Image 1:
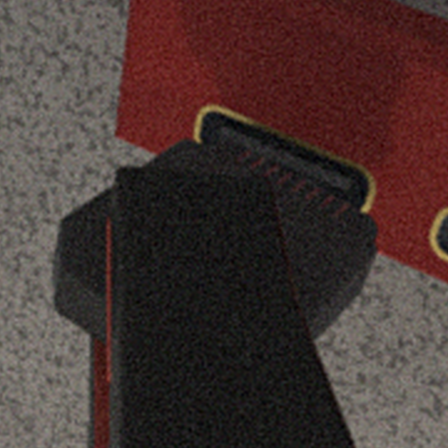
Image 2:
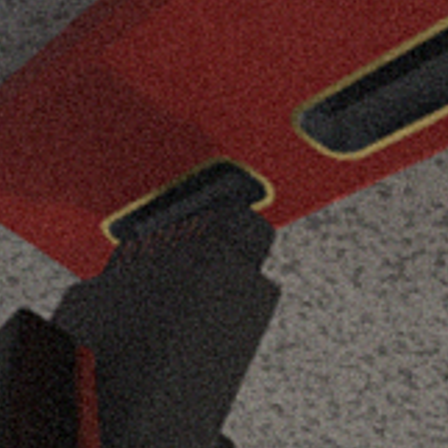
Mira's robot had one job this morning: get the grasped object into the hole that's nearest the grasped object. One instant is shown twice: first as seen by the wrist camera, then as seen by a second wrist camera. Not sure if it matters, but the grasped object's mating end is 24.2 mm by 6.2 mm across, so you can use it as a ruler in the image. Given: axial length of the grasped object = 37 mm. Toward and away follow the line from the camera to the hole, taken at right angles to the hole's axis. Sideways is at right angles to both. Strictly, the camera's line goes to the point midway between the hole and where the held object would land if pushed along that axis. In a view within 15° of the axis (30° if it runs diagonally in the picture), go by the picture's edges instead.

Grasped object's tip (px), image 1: (293, 195)
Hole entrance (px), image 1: (281, 160)
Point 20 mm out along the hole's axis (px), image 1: (211, 235)
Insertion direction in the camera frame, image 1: [0.52, -0.51, 0.69]
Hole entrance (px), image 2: (182, 212)
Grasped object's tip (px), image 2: (191, 240)
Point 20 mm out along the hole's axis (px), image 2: (121, 362)
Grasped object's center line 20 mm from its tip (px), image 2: (111, 398)
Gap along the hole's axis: 6 mm
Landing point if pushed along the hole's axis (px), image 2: (207, 200)
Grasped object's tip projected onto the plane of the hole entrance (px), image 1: (310, 175)
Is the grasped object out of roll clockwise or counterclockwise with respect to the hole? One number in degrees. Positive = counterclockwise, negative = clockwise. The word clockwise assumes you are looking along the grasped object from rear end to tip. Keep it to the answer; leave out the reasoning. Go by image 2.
-3
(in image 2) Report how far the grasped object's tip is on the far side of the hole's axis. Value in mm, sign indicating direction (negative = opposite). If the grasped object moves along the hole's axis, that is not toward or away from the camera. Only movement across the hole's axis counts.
-4
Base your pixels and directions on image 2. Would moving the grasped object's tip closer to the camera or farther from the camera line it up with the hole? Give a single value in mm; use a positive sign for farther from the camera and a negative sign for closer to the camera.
4
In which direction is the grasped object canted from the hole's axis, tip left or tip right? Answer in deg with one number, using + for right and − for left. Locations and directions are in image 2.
5
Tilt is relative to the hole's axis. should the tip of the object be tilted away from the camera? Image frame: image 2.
yes
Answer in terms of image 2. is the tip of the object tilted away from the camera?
no
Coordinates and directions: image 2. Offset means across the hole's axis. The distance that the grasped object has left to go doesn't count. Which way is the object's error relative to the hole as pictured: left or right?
Right
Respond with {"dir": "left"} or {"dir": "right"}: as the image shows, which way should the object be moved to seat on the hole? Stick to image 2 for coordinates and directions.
{"dir": "left"}
